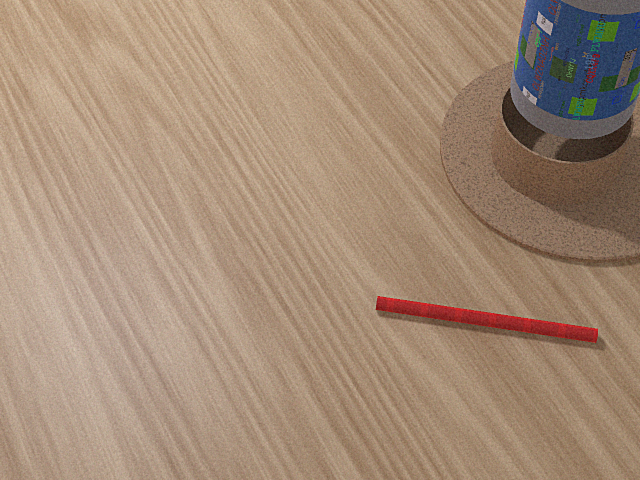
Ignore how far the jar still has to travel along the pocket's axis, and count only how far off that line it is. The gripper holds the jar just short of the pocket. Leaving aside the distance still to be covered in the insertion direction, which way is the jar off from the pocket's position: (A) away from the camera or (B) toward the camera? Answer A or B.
A

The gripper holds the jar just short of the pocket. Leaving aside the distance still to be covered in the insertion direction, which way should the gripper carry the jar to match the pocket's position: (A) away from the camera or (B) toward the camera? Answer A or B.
B

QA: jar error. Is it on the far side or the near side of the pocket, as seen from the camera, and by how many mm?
Far side, 3.5 mm

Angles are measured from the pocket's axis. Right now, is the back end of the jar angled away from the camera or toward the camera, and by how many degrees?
Toward the camera, 2 degrees

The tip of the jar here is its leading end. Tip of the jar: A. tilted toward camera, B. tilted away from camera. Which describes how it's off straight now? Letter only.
B

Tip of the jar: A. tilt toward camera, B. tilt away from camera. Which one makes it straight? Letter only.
A
